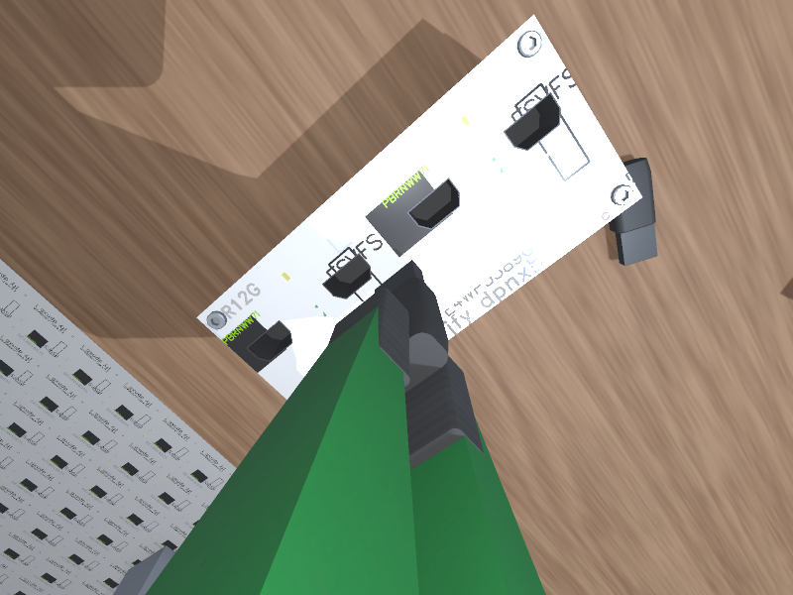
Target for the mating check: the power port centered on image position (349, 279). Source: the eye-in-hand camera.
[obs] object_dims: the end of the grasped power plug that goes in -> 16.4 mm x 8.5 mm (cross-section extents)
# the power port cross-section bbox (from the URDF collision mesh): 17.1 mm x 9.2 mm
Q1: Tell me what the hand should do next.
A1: Tilt the grasped power plug's back end 4° nearer to the camera, pivoting on its leading end. Shift the grasped power plug 18 mm to the left and 3 mm further from the camera. Then push it straight in.
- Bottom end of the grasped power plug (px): (401, 283)
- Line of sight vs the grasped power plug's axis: 22°
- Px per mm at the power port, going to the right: 2.8
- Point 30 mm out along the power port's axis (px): (339, 309)
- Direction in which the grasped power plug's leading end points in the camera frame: [-0.03, -0.41, 0.91]
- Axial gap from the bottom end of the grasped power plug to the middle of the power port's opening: 9 mm
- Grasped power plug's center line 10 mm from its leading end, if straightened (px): (402, 293)
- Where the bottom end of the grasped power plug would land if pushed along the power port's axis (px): (400, 275)
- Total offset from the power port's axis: 18 mm
